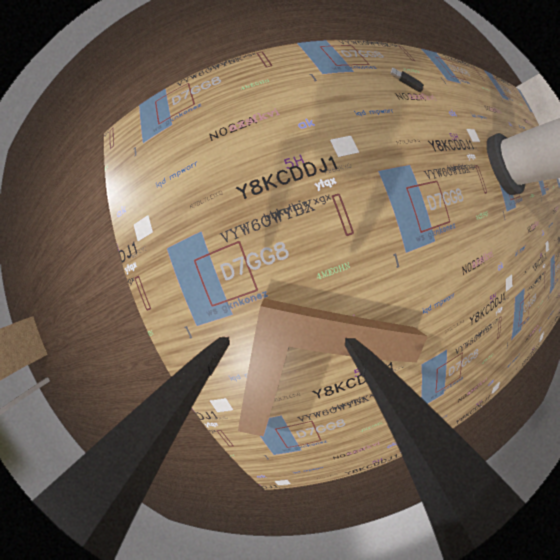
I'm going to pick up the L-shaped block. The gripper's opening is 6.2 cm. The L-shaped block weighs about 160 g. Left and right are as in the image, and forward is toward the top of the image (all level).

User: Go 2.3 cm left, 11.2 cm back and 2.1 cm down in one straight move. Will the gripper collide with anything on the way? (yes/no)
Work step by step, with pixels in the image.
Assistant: Path of the gripper's tip: [287, 342] to [258, 438]
Height above the table: 6.9 cm to 4.7 cm
Nothing is in the way.
Answer: no
